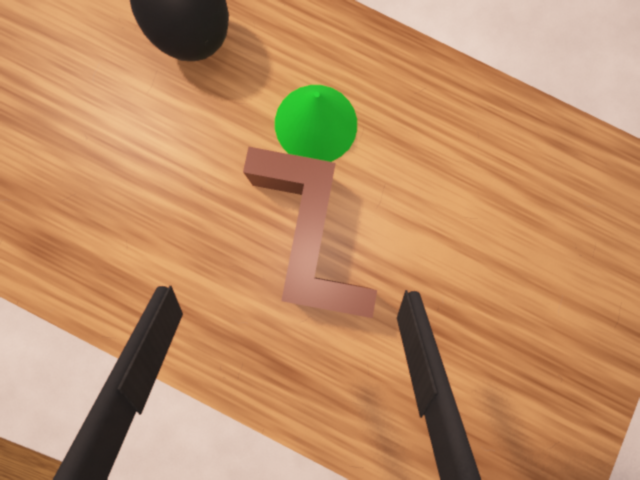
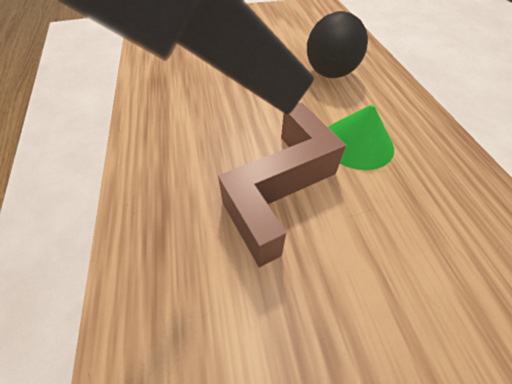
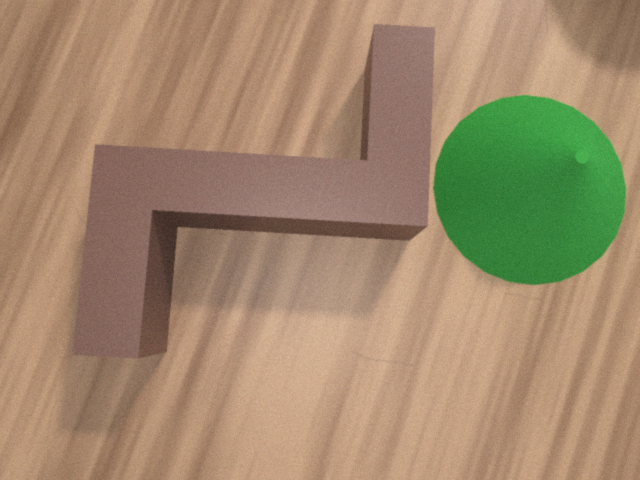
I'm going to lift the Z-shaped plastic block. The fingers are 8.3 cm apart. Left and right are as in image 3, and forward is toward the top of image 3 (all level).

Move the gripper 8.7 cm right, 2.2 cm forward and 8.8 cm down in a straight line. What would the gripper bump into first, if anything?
Nothing
